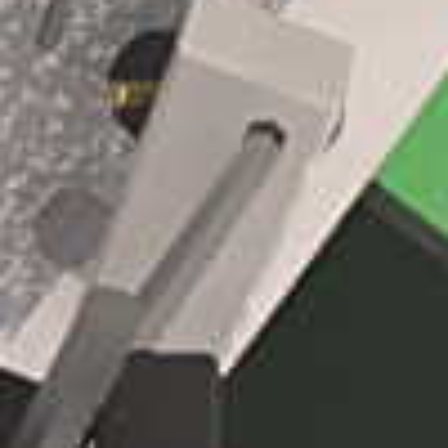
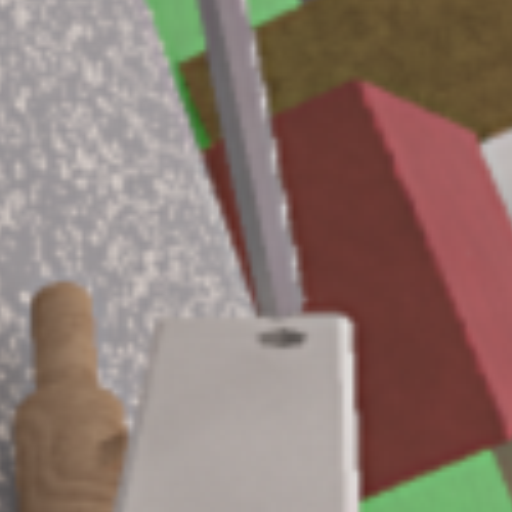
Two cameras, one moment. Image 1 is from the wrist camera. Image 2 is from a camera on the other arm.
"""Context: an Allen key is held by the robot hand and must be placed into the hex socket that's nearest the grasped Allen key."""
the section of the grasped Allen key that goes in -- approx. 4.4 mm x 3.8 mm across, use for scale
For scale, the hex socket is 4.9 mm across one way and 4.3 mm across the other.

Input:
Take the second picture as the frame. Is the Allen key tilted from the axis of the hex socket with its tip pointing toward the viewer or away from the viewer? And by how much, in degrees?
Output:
away, 2°
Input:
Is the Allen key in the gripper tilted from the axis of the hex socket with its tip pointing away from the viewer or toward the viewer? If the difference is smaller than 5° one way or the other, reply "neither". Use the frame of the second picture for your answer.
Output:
neither
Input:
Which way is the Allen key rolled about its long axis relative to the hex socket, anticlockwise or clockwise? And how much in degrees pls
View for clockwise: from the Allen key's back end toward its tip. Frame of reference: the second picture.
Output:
Unclear from this view: probably between 9° clockwise and 19° anticlockwise. A closer look or another angle would help.
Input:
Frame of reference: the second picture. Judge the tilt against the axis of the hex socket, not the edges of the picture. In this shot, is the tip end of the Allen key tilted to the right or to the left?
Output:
It's tilted to the right.
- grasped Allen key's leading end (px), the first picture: (262, 150)
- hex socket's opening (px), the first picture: (265, 138)
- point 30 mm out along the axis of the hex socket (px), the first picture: (224, 294)
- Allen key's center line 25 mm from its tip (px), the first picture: (181, 268)
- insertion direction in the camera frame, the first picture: [0.16, -0.46, 0.87]
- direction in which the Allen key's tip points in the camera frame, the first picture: [0.33, -0.42, 0.85]
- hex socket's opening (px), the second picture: (282, 338)
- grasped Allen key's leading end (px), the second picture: (282, 311)
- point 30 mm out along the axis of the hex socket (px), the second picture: (279, 11)
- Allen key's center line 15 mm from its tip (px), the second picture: (251, 155)
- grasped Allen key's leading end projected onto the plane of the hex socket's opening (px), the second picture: (282, 338)
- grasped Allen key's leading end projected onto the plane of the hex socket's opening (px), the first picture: (265, 138)
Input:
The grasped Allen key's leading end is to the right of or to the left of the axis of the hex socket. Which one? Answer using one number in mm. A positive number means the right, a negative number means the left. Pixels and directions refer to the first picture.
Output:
0.0
